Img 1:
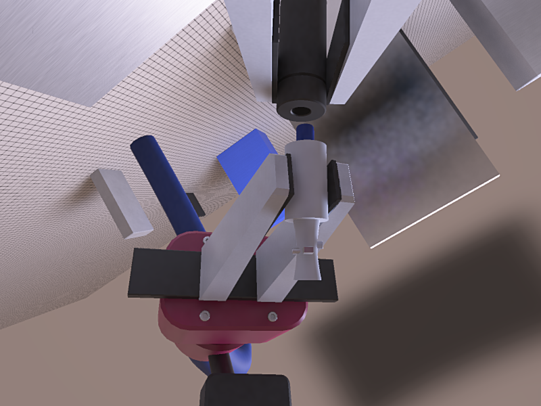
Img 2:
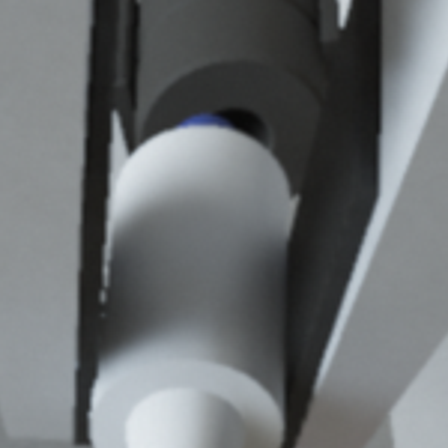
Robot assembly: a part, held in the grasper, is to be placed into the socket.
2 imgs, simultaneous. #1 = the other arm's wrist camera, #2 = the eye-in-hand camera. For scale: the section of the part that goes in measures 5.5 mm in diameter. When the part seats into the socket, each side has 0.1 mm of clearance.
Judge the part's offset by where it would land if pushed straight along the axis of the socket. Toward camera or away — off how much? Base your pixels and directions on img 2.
2.7 mm toward the camera.
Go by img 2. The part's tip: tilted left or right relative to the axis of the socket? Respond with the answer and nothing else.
Right
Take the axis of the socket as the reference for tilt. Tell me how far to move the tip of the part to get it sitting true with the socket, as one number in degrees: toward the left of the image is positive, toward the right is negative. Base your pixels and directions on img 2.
2°
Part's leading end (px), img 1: (304, 126)
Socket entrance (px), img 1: (301, 111)
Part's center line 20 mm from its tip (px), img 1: (305, 189)
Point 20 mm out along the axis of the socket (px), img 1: (299, 174)
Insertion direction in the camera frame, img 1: [0.04, -0.98, 0.21]
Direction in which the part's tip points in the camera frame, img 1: [0.00, -0.98, 0.18]
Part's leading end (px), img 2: (205, 144)
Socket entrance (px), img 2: (232, 143)
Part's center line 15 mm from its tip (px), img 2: (196, 282)
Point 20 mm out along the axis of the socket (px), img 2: (234, 330)
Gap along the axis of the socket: 3.4 mm
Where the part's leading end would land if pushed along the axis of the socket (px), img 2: (205, 113)
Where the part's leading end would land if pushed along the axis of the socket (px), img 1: (305, 116)
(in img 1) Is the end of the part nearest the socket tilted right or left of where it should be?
left
